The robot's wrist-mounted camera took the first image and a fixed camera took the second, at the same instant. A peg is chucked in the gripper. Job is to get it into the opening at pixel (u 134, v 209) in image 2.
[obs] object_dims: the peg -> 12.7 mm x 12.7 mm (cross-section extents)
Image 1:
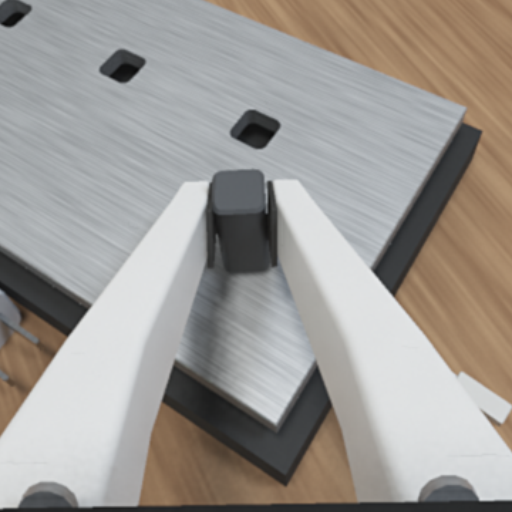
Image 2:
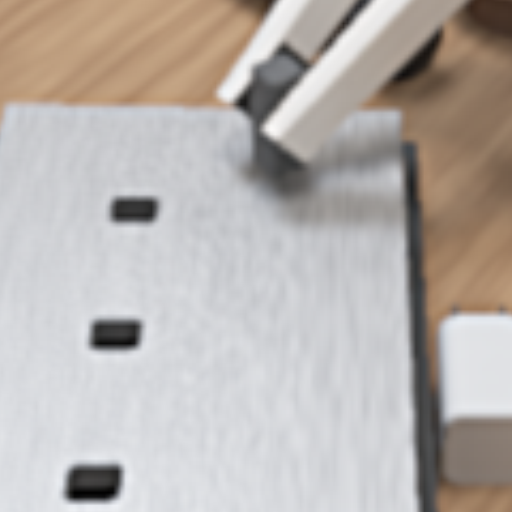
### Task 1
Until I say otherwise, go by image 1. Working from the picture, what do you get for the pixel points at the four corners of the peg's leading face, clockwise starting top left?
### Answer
[226, 235], [265, 234], [267, 269], [226, 271]
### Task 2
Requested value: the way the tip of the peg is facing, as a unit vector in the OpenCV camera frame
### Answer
[0.08, 0.57, 0.82]
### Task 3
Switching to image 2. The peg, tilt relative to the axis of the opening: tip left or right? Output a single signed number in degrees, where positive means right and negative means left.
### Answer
+1
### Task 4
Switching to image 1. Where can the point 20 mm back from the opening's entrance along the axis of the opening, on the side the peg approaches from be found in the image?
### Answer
[251, 86]
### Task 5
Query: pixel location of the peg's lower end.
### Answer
[246, 252]
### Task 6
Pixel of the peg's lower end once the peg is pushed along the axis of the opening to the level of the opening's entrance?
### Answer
[246, 254]
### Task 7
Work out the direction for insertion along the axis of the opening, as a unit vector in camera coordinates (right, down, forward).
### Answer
[0.07, 0.56, 0.82]
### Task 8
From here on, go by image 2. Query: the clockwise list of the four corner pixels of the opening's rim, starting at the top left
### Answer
[111, 195], [160, 196], [157, 224], [106, 223]
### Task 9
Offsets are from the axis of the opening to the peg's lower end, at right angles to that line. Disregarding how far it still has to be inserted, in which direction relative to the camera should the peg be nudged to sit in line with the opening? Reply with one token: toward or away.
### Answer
toward
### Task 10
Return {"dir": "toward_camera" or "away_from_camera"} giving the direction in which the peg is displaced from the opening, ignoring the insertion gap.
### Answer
{"dir": "away_from_camera"}
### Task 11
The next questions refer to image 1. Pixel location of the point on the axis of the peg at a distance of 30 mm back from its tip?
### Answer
[238, 193]
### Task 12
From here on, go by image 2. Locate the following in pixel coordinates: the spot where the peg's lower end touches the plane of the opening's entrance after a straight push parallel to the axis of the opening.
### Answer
[279, 167]
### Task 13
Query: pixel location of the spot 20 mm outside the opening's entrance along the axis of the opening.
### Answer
[130, 148]
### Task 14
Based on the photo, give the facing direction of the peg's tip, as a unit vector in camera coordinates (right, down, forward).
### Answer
[-0.09, 0.81, 0.58]
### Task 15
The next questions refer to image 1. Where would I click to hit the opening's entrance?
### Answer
[255, 128]
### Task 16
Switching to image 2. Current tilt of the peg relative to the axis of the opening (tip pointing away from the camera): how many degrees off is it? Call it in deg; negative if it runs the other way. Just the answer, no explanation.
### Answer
0
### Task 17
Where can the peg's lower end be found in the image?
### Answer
[279, 163]
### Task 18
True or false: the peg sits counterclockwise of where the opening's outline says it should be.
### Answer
True.
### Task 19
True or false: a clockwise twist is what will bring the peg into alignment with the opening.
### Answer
True
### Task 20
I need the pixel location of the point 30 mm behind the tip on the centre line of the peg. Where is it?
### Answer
[277, 72]
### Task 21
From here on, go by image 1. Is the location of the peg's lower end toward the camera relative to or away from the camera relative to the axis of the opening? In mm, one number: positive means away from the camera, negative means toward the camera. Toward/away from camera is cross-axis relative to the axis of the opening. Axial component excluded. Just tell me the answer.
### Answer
-43.6
